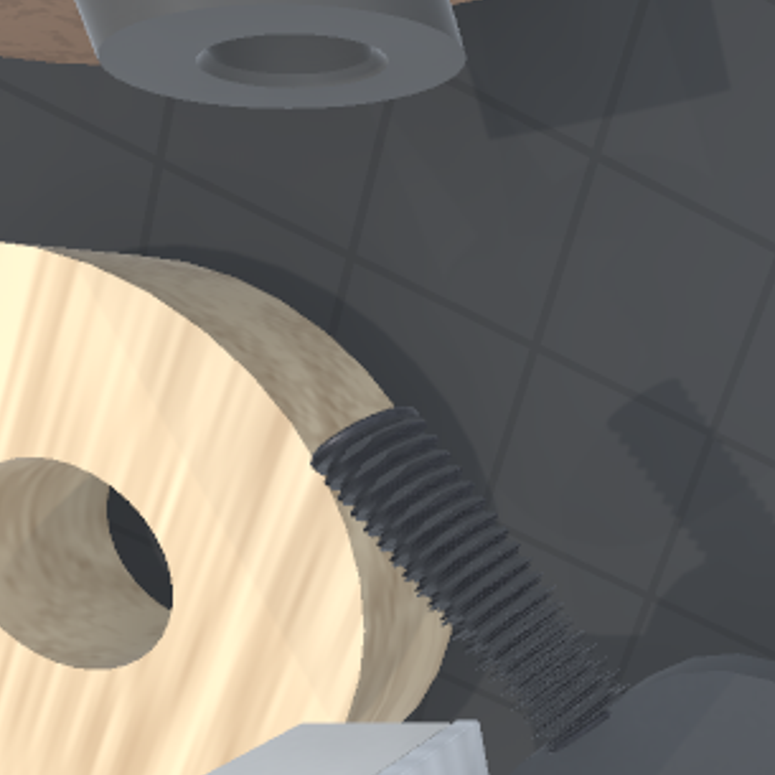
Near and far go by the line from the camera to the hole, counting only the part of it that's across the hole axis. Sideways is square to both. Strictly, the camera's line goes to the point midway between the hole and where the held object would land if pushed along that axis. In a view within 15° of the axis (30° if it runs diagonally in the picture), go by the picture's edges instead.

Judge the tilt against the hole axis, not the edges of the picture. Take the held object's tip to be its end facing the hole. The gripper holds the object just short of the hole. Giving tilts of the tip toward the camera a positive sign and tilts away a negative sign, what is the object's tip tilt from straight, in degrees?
-13°
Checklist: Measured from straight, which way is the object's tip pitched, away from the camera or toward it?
The tip is pitched 13° away from the camera.
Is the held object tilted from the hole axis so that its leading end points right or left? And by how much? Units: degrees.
19 degrees left
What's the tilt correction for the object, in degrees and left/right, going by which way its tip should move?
19° right
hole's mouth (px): (296, 62)
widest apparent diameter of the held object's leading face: 118 px
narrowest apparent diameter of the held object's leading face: 30 px
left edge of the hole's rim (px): (210, 64)
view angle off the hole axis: 74 degrees
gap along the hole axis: 22.4 mm
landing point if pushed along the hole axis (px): (234, 71)
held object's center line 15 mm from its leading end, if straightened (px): (434, 640)
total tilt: 23 degrees
